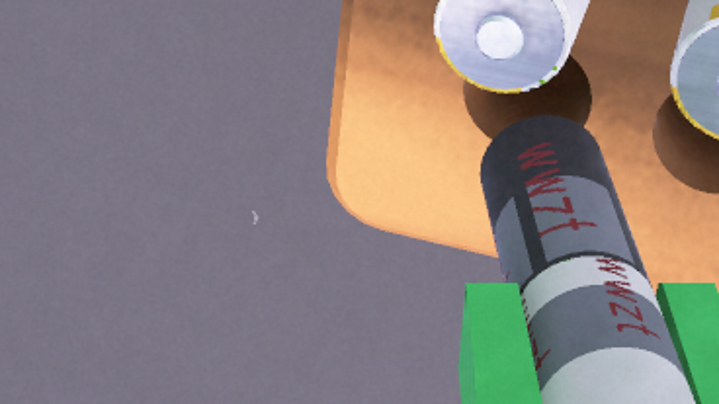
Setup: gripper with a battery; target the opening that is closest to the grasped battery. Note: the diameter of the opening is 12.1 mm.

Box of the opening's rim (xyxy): [463, 36, 591, 152]
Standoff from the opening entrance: 13.5 mm
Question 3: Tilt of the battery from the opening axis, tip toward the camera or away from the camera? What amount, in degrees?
Away, 6°
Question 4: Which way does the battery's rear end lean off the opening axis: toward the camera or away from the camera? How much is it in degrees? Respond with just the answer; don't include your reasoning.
Toward, 6°
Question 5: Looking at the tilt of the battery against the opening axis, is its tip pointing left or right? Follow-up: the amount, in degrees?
Left, 18°
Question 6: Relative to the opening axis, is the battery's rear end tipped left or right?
Right
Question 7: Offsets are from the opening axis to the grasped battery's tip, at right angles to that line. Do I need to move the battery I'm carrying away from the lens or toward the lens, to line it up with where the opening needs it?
I need to move it away from the lens.
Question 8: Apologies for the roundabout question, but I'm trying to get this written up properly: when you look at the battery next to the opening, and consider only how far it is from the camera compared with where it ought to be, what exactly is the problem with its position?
It's too close to the camera
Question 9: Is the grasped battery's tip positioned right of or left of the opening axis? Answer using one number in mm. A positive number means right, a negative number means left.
3.5
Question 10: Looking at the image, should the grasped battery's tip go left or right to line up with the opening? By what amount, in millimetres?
Left, 3.5 mm
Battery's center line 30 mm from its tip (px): [603, 378]
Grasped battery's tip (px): [540, 167]
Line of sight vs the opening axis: 29°
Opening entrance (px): [526, 95]
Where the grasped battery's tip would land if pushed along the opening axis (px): [566, 97]
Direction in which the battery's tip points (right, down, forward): [0.00, -0.49, 0.87]
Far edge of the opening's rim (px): [506, 147]
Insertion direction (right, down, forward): [0.32, -0.48, 0.82]
